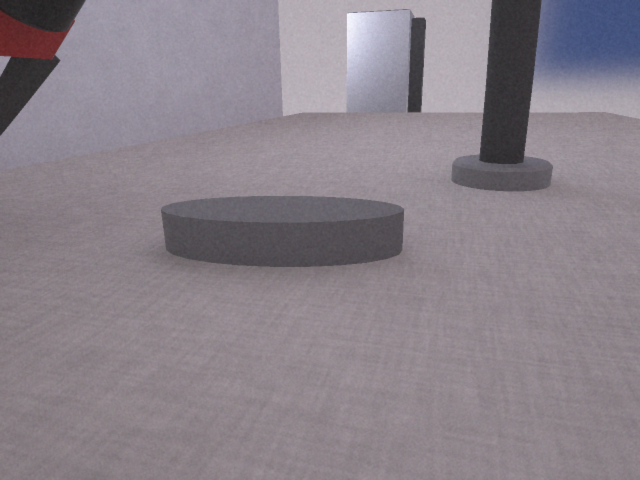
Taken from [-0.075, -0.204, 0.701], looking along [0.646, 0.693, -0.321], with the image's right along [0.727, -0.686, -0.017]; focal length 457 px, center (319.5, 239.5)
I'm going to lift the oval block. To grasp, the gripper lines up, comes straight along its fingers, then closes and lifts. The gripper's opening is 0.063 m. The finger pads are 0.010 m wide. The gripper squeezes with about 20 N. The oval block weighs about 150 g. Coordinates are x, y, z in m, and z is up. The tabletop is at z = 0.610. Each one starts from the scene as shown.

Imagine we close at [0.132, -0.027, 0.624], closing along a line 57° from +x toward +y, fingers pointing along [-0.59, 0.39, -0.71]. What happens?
A finger hits the oval block on the way in.

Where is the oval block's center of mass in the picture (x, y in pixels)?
[281, 228]

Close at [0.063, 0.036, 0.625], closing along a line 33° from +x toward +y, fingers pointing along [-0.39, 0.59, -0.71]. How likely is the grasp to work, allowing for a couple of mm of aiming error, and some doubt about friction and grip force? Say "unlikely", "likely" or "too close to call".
unlikely

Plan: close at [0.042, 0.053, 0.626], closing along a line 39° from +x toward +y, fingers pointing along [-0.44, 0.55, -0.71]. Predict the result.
It slips out of the fingers as they lift.

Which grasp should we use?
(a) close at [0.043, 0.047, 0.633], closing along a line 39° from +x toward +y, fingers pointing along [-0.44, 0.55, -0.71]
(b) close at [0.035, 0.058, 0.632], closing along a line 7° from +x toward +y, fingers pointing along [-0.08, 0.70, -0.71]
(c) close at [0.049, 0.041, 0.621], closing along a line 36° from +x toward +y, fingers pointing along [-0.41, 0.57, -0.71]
(c)

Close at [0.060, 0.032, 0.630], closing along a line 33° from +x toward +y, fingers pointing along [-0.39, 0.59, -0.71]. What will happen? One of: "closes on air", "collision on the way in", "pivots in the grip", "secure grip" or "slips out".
secure grip
